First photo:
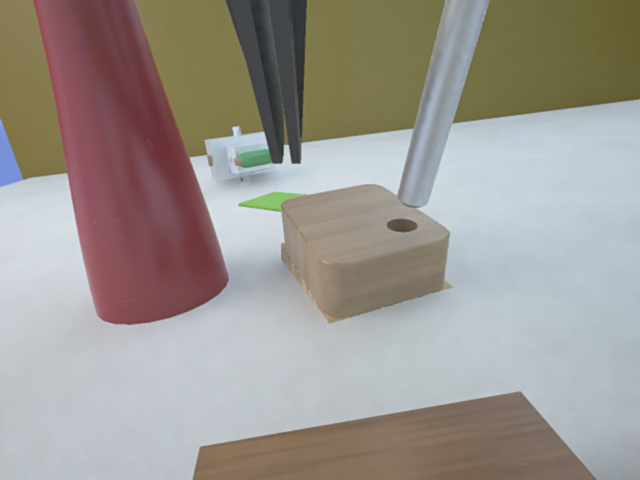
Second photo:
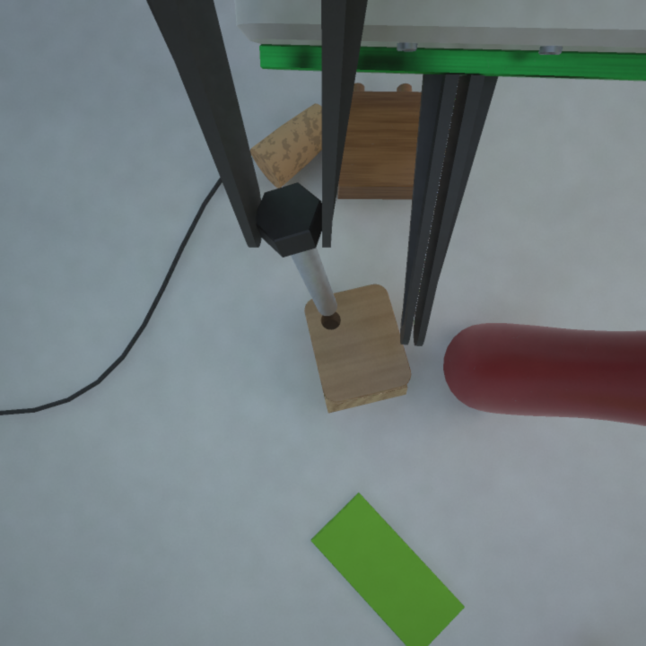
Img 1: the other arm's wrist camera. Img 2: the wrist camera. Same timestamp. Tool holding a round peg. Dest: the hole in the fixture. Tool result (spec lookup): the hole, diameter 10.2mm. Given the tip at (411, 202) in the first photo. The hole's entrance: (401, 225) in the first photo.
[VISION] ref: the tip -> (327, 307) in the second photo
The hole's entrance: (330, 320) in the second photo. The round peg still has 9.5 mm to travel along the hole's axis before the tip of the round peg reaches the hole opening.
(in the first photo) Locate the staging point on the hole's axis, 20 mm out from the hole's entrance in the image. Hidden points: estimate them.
(405, 166)
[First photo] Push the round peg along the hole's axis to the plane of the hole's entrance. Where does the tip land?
(409, 229)
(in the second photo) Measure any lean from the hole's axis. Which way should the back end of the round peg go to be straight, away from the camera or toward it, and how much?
Toward the camera, 7 degrees.
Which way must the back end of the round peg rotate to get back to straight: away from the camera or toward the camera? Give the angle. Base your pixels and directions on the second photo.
Toward the camera, 7°
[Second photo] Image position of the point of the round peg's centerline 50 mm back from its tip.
(305, 256)
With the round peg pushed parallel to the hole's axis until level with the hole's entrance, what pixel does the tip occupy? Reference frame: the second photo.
(328, 313)
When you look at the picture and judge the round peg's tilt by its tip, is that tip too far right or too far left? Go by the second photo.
The tip is too far right.
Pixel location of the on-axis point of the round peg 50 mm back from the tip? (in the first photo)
(461, 19)
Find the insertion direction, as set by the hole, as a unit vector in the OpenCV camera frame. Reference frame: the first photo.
[0.05, 0.88, 0.48]
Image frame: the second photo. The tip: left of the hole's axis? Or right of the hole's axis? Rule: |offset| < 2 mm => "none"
none
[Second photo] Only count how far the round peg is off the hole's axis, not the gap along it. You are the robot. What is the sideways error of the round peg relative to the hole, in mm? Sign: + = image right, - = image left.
-1.2 mm
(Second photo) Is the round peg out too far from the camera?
Yes
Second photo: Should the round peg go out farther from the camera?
No
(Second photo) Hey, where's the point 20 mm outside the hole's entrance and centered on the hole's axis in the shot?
(330, 309)
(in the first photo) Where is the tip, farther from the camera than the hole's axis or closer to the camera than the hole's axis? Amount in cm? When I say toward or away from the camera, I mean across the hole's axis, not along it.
closer, 0.31 cm
